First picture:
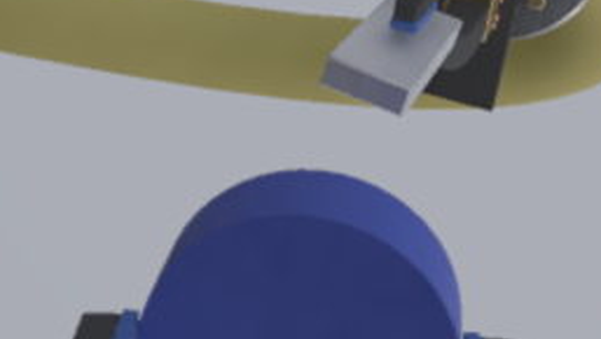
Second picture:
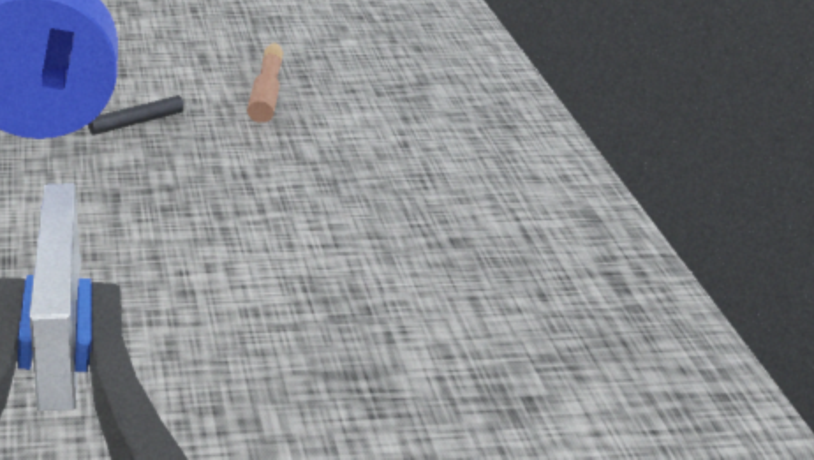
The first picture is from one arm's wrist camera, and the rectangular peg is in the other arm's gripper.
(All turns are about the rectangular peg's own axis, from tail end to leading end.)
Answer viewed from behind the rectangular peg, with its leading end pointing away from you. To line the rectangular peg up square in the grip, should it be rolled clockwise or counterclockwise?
clockwise
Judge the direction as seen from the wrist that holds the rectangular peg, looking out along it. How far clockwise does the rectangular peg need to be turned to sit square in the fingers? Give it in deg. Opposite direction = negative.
7
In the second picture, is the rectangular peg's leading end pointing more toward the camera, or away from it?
away
